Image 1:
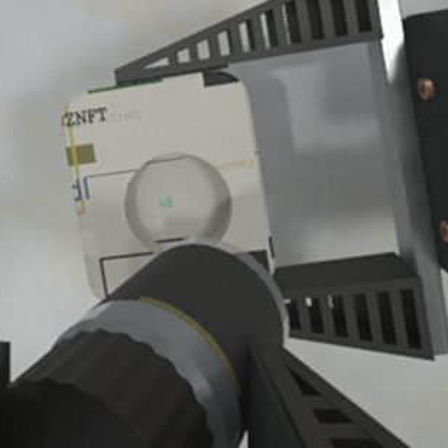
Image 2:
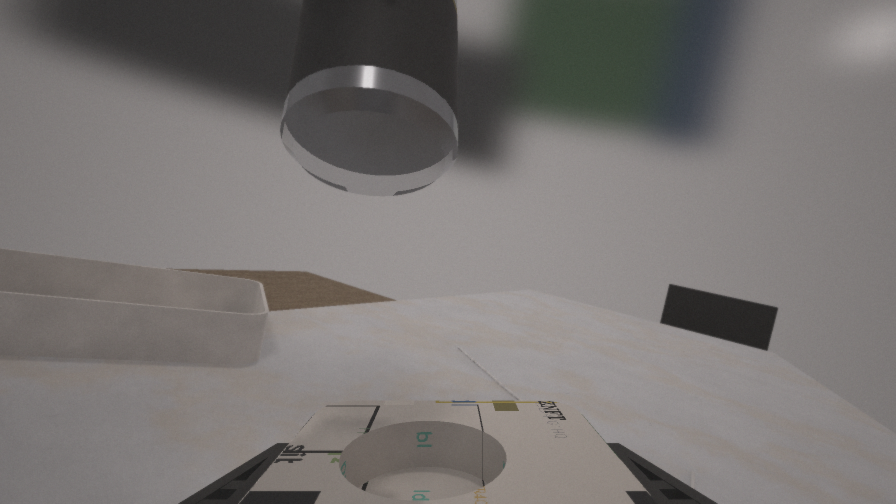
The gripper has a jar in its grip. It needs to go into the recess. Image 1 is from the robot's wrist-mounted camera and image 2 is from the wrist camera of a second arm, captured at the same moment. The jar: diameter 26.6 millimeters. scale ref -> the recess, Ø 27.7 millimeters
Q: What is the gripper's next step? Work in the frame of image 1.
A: Swing the jar's rear end 20 deg right and 3 deg toward the top of the picture, pivoting on its leading end. Shift the jar 8 mm left and 6 mm toward the top of the picture. Then slide it straight in.
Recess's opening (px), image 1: x=177, y=206
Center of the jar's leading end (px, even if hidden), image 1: x=215, y=307
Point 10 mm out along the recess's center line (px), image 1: x=176, y=216
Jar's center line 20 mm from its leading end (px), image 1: x=171, y=362
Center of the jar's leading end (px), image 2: x=370, y=160
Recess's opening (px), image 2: x=423, y=453
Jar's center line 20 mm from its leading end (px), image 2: x=379, y=59
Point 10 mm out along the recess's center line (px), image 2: x=423, y=393
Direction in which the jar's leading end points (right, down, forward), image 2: [0.00, 0.93, -0.36]
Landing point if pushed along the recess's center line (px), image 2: x=370, y=474
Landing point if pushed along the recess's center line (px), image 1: x=210, y=231
